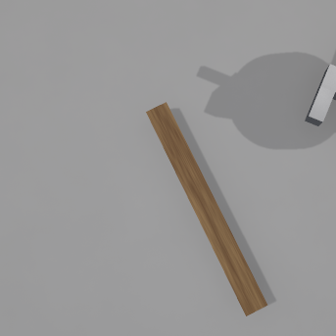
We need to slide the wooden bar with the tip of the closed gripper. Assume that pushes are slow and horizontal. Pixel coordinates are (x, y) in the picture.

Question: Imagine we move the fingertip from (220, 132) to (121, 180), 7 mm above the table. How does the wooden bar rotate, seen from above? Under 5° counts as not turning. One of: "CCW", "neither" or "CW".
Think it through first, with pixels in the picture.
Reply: In the picture, it goes mostly left.
The center of mass is at (205, 205).
The push's line passes above the center of mass.
Pushing left, above the center of mass, turns it counterclockwise.
Answer: CCW
